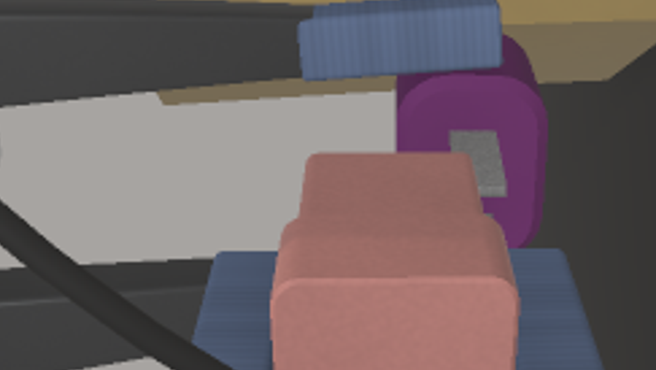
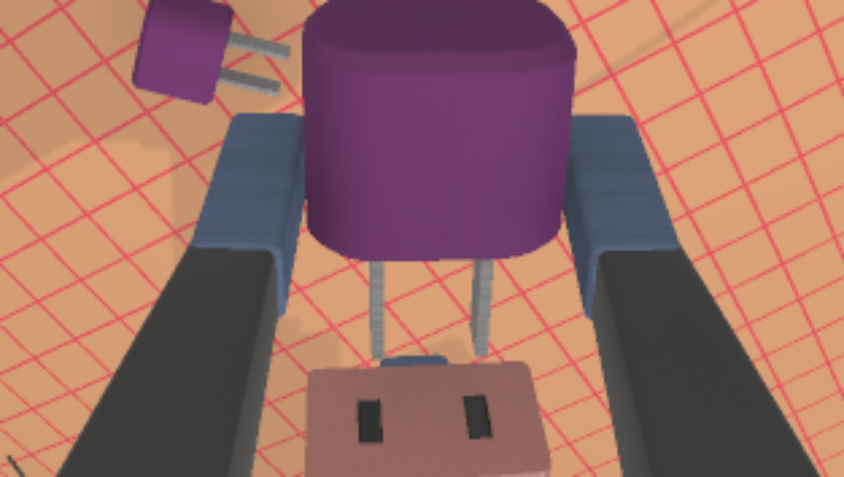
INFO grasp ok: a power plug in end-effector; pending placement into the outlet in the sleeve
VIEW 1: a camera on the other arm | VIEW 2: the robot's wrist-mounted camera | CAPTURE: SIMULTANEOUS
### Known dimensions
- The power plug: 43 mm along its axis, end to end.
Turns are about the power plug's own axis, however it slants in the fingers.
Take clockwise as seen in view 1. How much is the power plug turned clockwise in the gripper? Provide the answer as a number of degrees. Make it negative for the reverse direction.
+4
